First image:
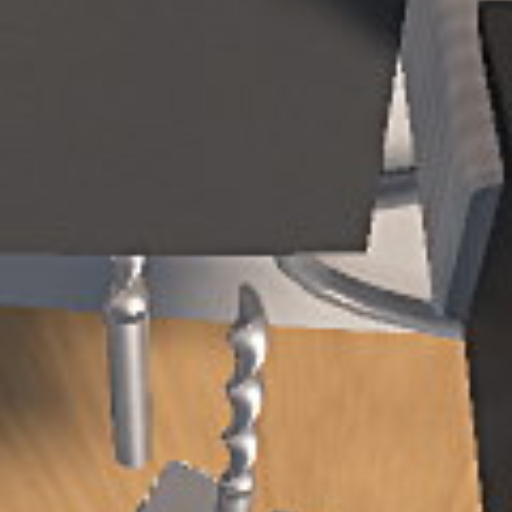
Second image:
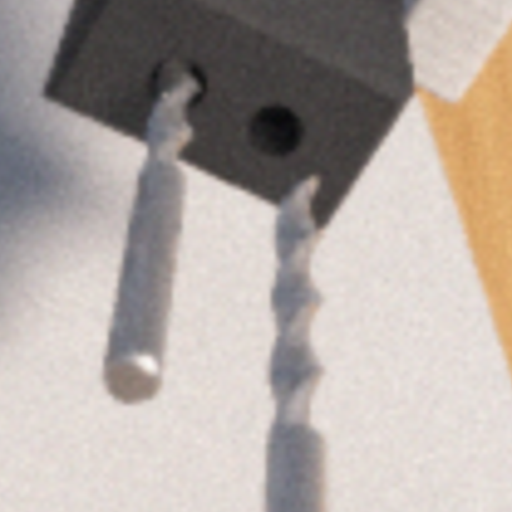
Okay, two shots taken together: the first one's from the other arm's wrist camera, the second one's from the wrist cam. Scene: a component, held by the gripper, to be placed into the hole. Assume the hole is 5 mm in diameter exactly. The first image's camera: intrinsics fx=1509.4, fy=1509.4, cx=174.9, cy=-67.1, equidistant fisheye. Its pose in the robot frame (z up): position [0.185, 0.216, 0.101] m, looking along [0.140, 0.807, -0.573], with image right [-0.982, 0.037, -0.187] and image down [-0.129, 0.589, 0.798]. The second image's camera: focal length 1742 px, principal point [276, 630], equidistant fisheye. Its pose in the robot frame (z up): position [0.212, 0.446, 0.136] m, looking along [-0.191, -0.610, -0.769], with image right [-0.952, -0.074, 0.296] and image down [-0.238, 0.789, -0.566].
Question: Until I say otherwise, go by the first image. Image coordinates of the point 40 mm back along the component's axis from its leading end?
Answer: [234, 502]

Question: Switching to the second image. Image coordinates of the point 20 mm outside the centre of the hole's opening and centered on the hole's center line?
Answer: [271, 238]

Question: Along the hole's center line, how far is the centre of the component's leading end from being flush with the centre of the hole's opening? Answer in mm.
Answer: 15.1 mm

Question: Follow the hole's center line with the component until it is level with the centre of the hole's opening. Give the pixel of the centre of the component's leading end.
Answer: [299, 116]

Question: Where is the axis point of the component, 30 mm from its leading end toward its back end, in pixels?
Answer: [297, 400]

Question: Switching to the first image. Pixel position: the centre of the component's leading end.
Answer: [249, 300]

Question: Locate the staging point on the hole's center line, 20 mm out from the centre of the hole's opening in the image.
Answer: [234, 309]

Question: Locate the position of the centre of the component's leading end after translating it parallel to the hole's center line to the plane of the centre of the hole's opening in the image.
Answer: [257, 193]

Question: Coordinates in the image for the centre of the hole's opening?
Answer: [241, 170]

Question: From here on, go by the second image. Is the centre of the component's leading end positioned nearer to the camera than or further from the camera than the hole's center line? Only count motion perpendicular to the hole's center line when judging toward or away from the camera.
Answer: Nearer

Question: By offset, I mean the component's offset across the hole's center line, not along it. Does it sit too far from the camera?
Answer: No.

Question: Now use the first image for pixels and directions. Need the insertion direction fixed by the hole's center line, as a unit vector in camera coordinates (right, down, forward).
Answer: [0.00, -0.73, -0.68]

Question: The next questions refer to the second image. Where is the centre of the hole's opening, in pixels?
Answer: [275, 130]

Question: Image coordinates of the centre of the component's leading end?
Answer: [298, 193]
